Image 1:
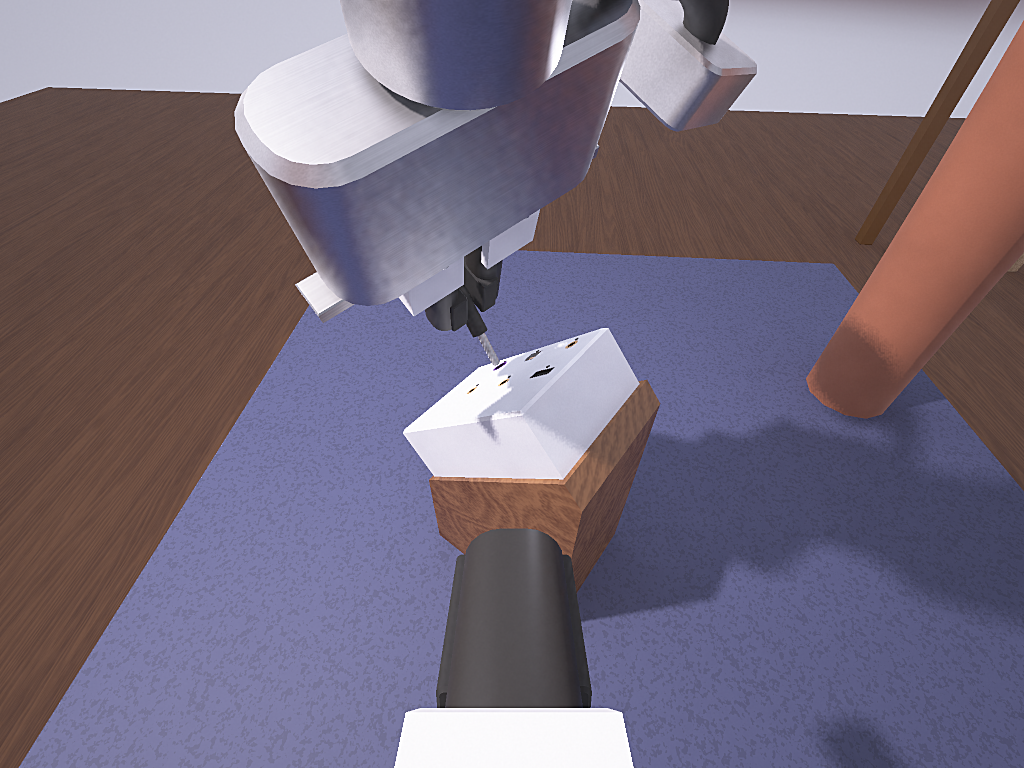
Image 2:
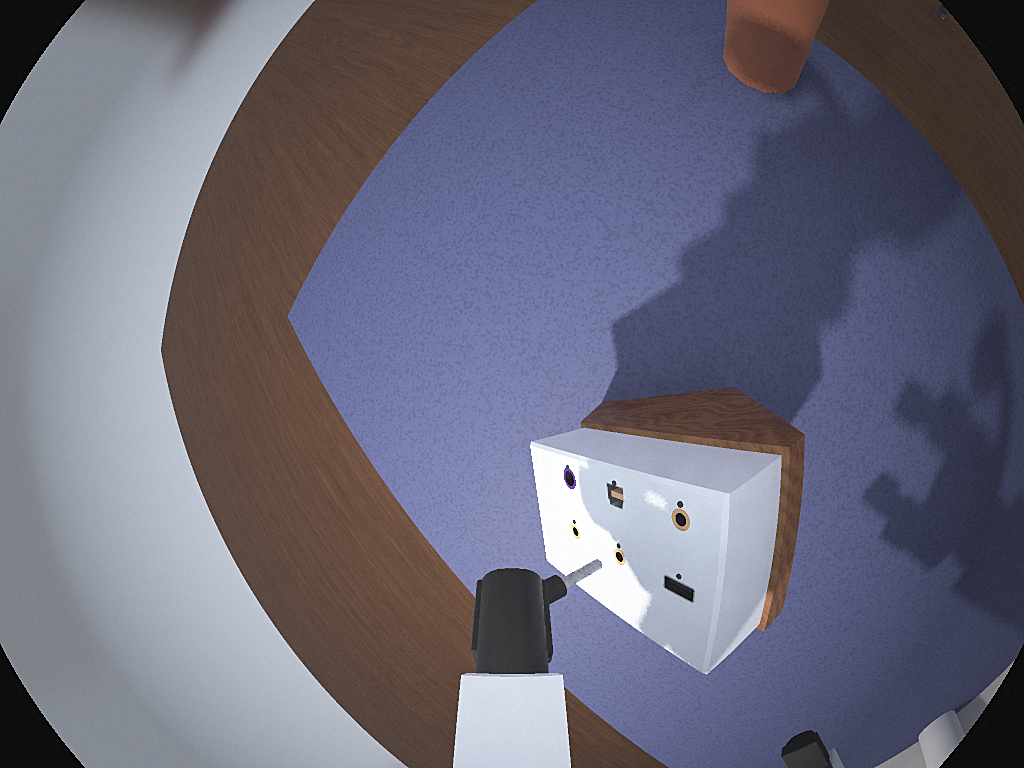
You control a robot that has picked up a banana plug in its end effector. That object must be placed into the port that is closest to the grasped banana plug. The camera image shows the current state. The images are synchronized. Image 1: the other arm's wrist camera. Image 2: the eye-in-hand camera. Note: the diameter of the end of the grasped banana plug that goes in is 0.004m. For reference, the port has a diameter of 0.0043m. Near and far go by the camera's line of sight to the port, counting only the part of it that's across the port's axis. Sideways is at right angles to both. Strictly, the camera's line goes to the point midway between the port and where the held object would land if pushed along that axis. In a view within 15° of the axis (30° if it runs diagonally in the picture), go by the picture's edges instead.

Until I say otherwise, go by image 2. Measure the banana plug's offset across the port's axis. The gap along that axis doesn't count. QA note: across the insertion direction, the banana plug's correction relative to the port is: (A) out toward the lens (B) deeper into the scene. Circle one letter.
B
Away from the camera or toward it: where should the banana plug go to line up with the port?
Away from it
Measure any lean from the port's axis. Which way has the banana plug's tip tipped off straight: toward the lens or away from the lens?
Away from the lens, by 6°.
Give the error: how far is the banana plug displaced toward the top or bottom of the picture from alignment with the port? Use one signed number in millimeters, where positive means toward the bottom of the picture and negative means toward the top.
-1.1 mm
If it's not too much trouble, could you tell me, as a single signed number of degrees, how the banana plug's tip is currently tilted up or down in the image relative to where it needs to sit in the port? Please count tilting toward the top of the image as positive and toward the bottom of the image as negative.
+4°
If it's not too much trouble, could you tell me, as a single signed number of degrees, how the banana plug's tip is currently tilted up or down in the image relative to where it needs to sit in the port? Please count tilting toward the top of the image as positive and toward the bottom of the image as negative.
+4°
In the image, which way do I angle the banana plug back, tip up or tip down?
Tip down
